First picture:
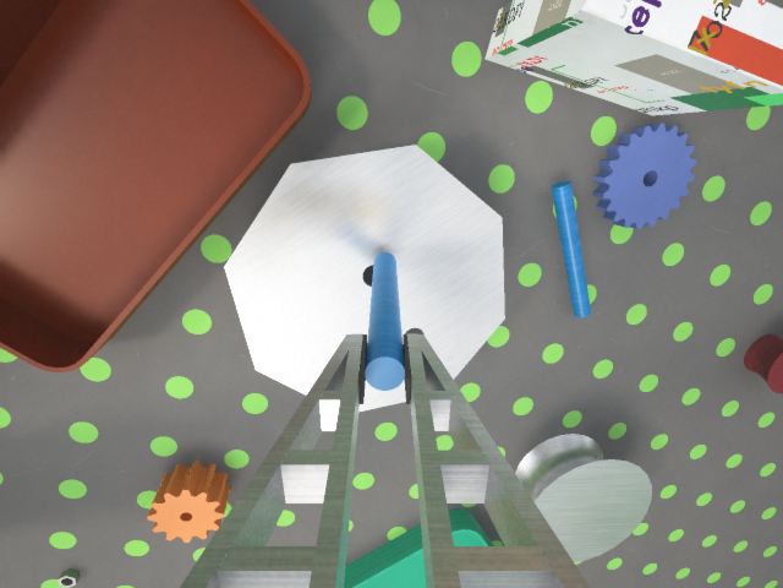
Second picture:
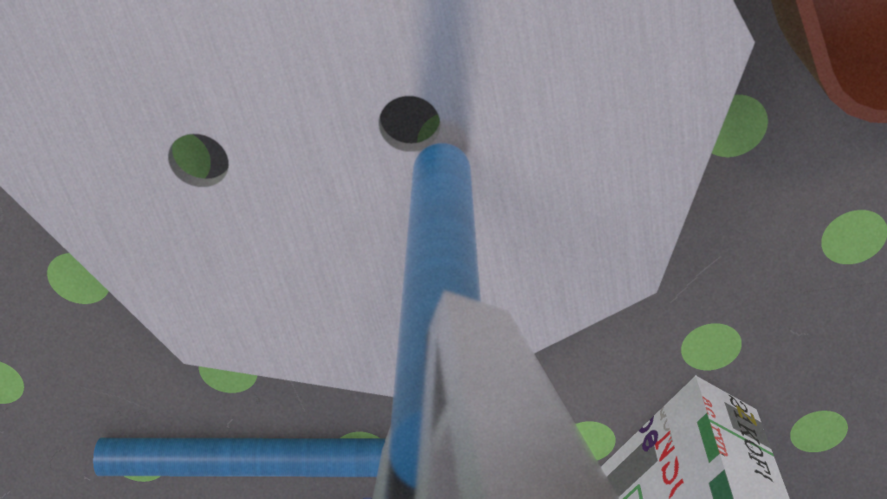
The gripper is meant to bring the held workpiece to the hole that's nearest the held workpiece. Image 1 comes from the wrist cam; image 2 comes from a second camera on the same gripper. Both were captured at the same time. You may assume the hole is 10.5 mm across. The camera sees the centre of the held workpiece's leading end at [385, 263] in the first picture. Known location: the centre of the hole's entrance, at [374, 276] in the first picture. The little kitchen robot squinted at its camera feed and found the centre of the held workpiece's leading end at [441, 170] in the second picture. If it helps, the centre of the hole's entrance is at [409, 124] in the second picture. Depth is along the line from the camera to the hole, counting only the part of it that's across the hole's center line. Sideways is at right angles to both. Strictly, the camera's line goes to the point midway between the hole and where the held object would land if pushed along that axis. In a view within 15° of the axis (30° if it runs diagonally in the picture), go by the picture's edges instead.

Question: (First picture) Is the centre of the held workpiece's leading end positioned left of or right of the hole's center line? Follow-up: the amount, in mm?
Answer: right, 6.7 mm
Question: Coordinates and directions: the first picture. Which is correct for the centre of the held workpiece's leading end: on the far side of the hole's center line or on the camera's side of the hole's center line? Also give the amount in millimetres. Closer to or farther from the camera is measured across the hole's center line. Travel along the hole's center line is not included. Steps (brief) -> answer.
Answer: The first picture: leading end at [385, 263], hole at [374, 276]
The second picture: leading end at [441, 170], hole at [409, 124]
Let g be the gap along the axis, d the offset away from the first picture's camera, and s the offset to the right in the first picture
s ≈ 6.7 mm
In the first picture it looks -3.3 mm out along the axis: 0.34 g + 0.94 d - 0.05 s = -3.3
In the second picture it looks 7.3 mm out along the axis: 0.44 g + 0.17 d + 0.88 s = 7.3
Solving: g = 5.1 mm, d = -5.0 mm
=> camera's side, 5.0 mm
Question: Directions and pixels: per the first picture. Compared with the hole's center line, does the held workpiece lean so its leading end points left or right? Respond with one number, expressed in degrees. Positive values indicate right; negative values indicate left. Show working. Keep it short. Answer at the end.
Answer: Leading end at [385, 263]
50 mm back along its center line: [385, 315]
If it were straight, that would be at [410, 307]
The difference has a component of 26.5 px left
At about 3.19 px/mm, that's 26.5 / 3.19 = 8.3 mm
Its rear end leans asin(8.3 / 50) = 10° that way, so its leading end points right
=> +10
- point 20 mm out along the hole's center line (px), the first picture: [381, 291]
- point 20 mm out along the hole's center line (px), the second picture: [404, 181]
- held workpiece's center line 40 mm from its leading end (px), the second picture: [441, 269]
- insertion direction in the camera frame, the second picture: [0.01, -0.55, 0.84]
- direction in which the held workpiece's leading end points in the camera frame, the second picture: [0.00, -0.40, 0.92]
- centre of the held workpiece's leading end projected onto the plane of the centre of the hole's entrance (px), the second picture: [442, 156]
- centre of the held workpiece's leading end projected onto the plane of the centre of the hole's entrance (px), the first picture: [383, 259]
